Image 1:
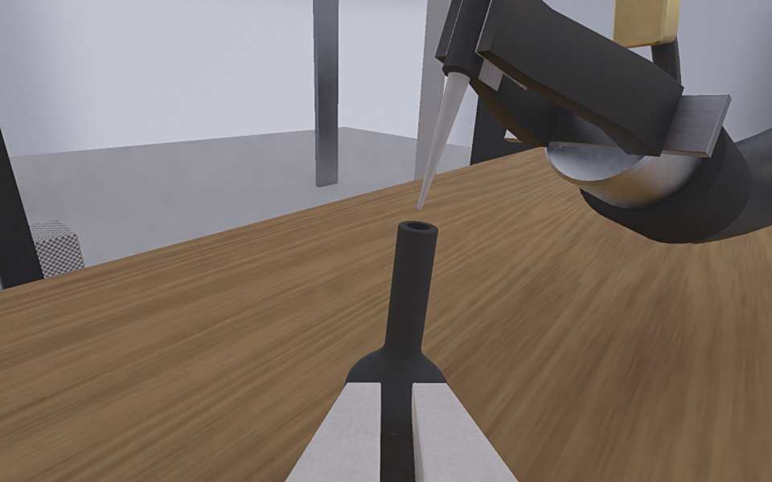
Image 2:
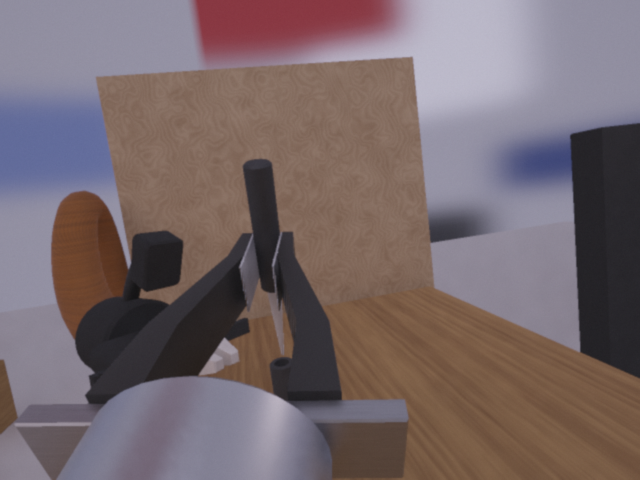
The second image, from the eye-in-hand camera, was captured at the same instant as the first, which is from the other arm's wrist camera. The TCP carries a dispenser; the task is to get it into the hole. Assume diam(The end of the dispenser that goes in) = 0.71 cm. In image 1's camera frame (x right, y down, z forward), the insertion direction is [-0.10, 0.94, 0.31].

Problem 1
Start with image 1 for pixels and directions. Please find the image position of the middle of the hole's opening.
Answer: (418, 226)
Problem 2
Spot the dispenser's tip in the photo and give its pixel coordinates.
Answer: (418, 209)
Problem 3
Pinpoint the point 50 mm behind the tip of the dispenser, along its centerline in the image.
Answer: (465, 57)
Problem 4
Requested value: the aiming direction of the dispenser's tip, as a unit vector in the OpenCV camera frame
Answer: [-0.29, 0.95, 0.09]
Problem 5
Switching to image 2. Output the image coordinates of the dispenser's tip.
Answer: (282, 354)
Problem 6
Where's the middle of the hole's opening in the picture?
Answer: (281, 362)
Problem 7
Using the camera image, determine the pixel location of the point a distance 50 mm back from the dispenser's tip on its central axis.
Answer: (272, 276)
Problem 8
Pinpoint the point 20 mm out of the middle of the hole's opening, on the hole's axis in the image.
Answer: (276, 328)
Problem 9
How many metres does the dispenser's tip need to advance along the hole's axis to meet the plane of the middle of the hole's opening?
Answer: 0.0052 m
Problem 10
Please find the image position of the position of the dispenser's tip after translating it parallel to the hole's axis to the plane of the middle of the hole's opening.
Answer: (284, 363)
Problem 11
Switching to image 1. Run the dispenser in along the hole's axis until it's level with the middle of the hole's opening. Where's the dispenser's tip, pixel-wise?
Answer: (416, 224)
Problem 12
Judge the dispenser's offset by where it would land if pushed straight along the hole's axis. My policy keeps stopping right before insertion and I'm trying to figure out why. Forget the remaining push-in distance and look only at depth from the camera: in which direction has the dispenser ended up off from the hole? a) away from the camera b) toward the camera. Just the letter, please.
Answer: a
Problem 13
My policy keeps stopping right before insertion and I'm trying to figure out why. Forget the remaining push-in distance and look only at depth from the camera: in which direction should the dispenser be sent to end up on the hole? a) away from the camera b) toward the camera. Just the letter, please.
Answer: b
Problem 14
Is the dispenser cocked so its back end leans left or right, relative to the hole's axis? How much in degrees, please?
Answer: Right, 10 deg
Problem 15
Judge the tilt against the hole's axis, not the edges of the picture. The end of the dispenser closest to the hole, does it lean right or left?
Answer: It leans left.
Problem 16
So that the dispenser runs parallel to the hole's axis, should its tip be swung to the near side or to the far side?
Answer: Far side
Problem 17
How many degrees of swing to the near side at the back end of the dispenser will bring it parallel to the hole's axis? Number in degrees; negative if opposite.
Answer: 14
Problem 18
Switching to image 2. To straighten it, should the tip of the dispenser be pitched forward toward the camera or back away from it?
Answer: The tip should be pitched forward toward the camera.
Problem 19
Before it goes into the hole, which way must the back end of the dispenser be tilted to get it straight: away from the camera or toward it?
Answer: The back end must be tilted 17° away from the camera.
